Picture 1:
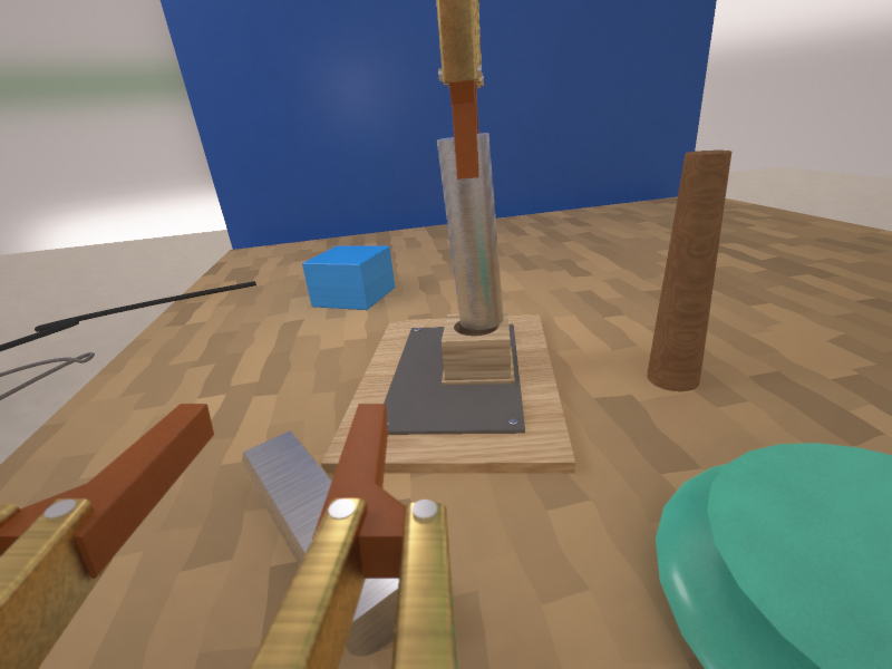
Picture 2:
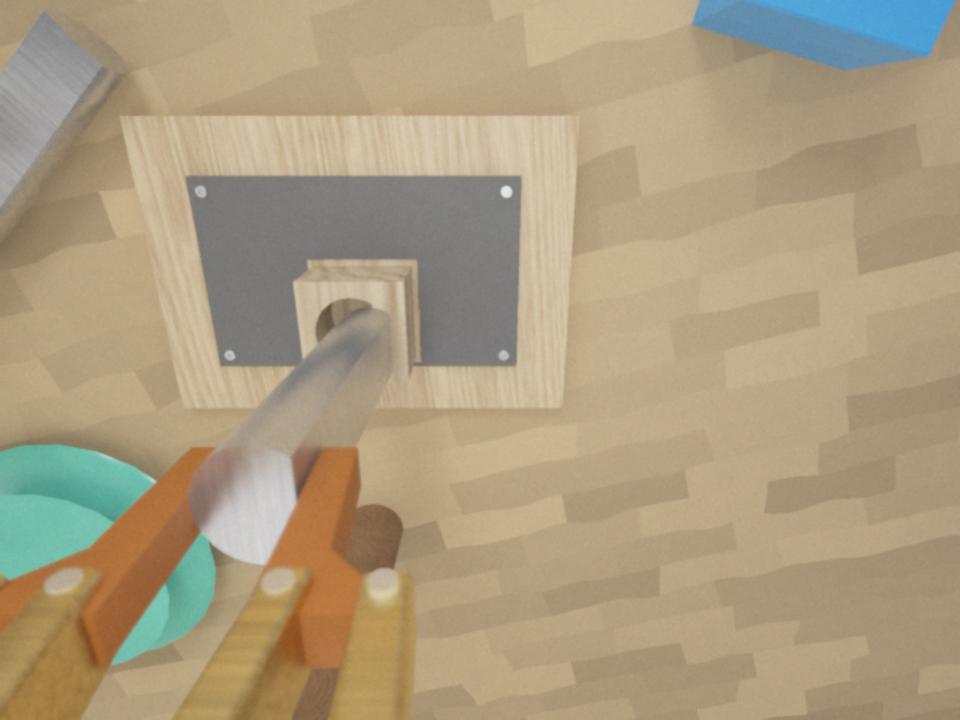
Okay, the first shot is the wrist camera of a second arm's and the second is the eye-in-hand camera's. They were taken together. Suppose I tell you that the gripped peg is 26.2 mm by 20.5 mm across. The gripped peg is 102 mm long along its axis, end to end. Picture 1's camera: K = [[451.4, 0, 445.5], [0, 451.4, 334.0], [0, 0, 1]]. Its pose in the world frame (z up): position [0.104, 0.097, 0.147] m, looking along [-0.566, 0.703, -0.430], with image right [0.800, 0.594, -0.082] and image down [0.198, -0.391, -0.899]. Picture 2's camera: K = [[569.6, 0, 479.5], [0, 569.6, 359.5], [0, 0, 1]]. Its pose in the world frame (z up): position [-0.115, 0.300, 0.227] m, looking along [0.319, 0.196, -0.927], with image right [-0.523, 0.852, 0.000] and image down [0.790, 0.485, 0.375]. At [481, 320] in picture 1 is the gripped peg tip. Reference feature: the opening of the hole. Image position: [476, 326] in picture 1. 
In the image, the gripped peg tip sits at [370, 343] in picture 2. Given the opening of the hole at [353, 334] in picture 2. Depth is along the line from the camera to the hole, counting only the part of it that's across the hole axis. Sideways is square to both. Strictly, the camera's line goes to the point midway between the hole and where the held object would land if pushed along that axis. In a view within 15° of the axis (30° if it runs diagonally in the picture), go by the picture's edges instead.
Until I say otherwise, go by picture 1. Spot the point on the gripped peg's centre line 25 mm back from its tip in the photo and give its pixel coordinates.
[477, 281]
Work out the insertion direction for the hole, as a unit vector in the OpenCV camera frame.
[0.08, 0.90, 0.43]
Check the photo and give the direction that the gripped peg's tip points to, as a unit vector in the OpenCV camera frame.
[0.13, 0.88, 0.45]
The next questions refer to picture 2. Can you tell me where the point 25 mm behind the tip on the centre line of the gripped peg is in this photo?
[354, 367]
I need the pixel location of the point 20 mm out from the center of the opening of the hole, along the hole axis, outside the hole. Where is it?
[340, 354]
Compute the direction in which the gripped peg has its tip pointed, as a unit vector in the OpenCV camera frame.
[0.03, -0.33, 0.94]
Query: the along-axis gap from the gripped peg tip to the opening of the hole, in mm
0.9 mm
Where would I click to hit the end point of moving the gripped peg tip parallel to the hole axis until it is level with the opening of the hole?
[371, 342]
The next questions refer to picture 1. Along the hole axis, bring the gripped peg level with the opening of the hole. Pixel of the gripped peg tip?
[481, 321]
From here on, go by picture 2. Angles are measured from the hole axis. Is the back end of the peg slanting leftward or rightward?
It slants leftward.
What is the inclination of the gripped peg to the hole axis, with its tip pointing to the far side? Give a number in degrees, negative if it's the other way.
+1
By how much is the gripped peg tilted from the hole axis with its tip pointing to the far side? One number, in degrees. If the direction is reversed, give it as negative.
+1
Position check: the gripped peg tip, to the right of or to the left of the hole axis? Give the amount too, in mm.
Right, 7.0 mm
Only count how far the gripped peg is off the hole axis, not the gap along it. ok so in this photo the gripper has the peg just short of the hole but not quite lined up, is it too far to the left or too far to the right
too far to the right
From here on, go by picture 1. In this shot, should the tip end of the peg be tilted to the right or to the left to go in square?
It should be tilted to the left.
